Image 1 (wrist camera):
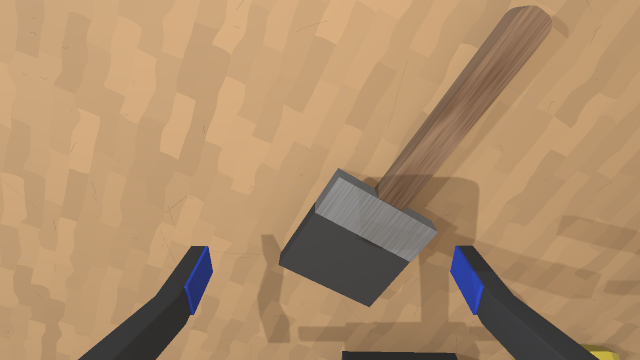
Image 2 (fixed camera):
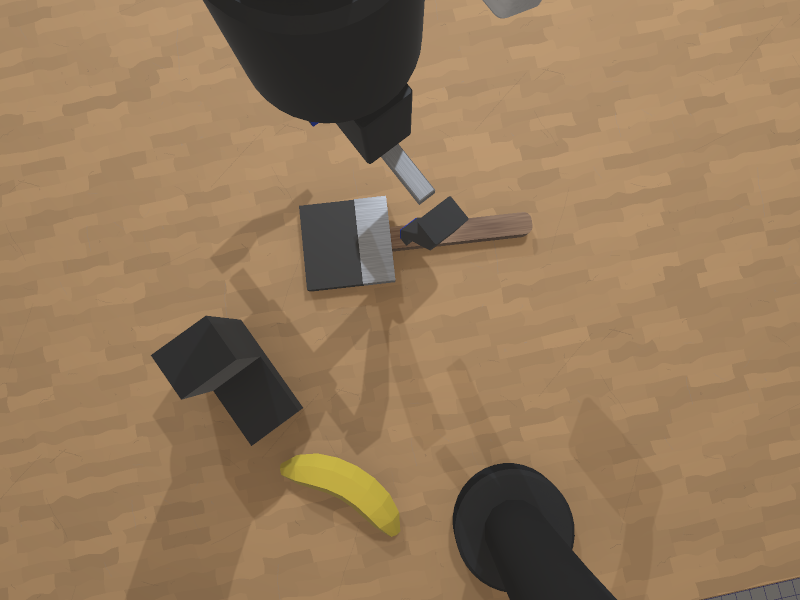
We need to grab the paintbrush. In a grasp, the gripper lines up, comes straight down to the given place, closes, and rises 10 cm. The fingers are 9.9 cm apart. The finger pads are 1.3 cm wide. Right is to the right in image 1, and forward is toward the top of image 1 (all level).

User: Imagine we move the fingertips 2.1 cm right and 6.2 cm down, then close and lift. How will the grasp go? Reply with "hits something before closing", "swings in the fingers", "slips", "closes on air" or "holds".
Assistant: holds

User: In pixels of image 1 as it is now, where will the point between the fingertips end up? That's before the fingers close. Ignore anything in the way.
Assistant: (364, 190)
